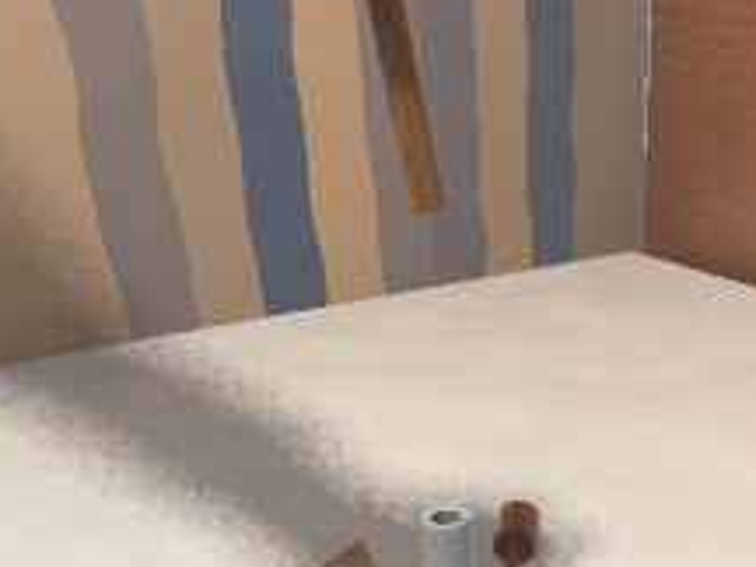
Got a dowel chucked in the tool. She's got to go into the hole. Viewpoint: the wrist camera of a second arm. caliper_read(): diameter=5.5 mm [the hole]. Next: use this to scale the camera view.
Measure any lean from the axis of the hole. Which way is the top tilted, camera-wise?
Away from the camera.
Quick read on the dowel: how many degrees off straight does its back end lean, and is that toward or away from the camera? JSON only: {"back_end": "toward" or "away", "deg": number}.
{"back_end": "away", "deg": 6}
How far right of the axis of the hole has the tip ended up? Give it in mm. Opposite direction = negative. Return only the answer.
1
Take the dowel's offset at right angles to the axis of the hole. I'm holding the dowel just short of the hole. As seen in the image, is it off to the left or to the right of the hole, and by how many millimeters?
To the right, 1 mm
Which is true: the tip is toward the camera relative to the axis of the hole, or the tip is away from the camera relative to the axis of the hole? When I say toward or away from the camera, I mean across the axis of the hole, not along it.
away
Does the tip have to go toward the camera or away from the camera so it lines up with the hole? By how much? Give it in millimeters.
toward, 7 mm
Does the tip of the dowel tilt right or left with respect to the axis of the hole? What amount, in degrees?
right, 8°
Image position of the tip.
(429, 211)
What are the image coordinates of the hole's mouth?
(445, 516)
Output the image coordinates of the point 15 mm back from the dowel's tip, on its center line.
(407, 109)
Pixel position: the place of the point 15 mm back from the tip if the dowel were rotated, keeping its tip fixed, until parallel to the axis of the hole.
(421, 108)
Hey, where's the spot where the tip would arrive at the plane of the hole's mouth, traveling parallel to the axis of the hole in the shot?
(451, 498)
